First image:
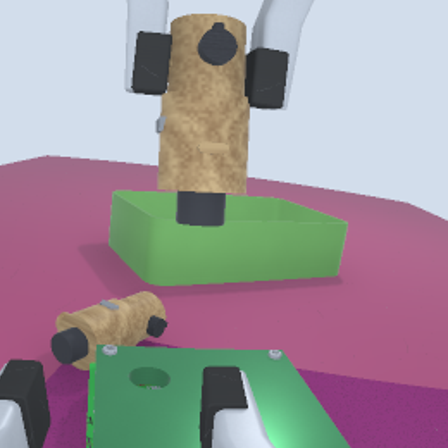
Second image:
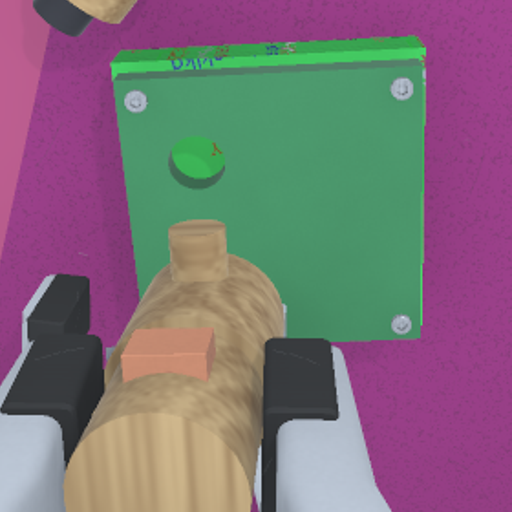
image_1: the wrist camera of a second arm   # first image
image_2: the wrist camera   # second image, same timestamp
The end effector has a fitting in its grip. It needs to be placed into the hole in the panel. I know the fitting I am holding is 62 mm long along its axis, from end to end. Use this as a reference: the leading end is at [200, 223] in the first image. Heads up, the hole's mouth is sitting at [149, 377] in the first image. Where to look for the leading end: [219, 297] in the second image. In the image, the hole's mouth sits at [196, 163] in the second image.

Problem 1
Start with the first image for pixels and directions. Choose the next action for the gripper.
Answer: Tilt the fitting's rear end 4° right and 7° closer to the camera, pivoting on its leading end. Shift the fitting 10.6 mm left and 4.6 mm farther from the camera. Then slide it straight in.
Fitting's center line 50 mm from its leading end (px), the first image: [207, 62]
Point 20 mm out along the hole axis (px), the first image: [154, 328]
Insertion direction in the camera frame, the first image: [-0.11, 0.95, 0.29]
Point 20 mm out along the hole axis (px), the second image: [188, 193]
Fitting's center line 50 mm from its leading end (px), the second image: [174, 442]
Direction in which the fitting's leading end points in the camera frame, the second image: [0.06, -0.22, 0.97]
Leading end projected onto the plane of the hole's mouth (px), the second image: [234, 183]
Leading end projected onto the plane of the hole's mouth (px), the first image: [178, 387]
